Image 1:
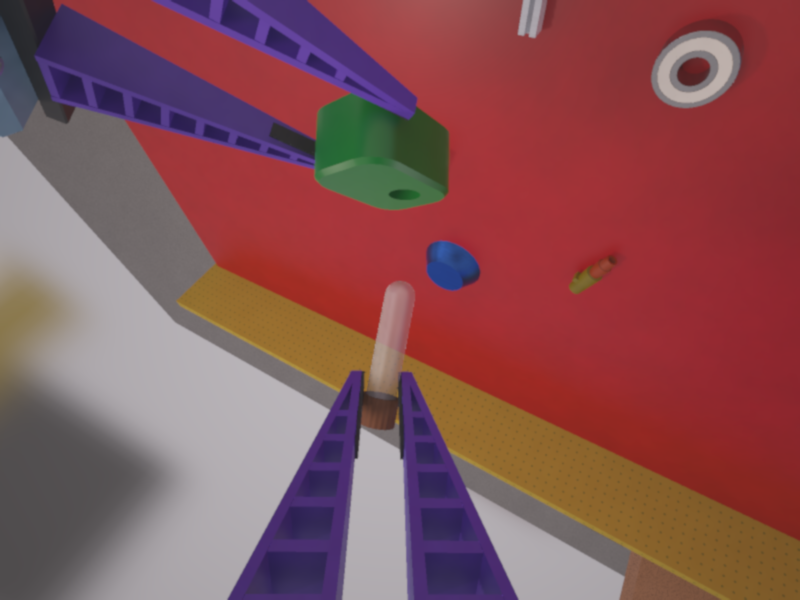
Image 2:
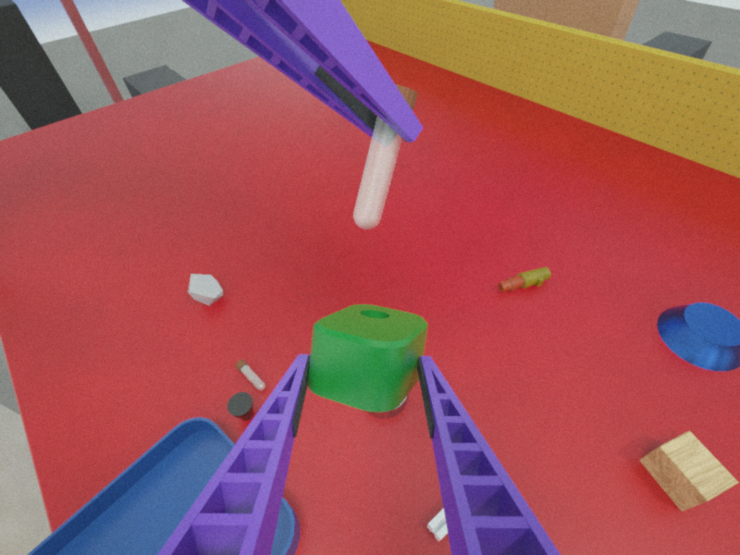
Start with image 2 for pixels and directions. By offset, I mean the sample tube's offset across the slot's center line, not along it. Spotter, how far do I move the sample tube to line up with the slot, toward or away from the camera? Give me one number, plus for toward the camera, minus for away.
-3 mm
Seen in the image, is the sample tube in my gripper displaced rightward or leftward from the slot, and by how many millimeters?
Leftward, 6 mm
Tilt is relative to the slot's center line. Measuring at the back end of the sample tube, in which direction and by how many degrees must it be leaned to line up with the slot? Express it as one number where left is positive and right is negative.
+8°
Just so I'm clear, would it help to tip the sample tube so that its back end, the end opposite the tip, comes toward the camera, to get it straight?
No
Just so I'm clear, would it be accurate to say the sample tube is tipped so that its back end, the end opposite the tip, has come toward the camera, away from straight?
Yes
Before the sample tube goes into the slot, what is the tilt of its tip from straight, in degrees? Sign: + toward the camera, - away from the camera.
-6°
